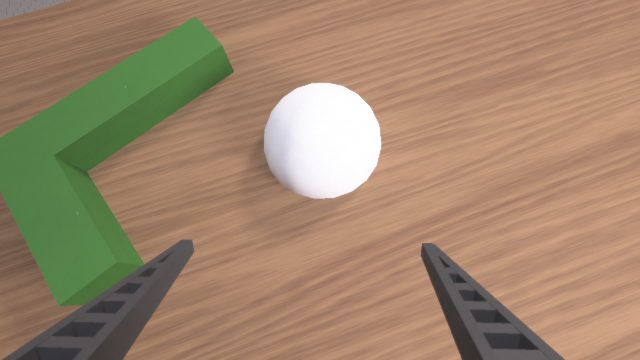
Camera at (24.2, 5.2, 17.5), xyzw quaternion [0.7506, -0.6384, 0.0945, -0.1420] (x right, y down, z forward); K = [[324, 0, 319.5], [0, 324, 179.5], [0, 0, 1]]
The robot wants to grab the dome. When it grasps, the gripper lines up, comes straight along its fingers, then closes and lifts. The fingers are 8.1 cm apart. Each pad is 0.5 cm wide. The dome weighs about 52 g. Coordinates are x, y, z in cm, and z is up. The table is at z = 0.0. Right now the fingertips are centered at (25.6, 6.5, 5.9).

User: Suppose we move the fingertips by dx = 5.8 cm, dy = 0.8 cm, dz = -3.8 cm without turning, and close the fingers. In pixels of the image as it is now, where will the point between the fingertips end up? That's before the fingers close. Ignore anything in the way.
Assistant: (317, 145)

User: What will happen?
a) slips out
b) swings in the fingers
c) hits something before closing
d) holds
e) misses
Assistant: a

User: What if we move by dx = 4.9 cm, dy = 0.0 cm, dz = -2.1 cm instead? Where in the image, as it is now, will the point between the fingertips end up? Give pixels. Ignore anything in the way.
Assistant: (328, 148)

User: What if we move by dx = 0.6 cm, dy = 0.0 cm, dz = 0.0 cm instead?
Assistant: (308, 231)
